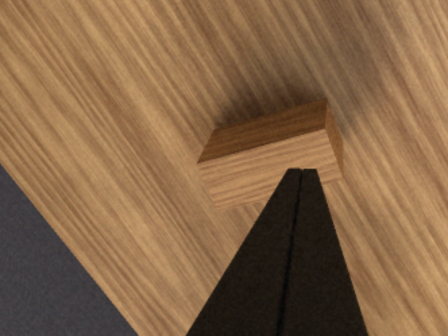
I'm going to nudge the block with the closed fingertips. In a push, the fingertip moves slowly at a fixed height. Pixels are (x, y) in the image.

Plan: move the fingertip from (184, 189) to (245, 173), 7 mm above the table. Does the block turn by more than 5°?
Yes.
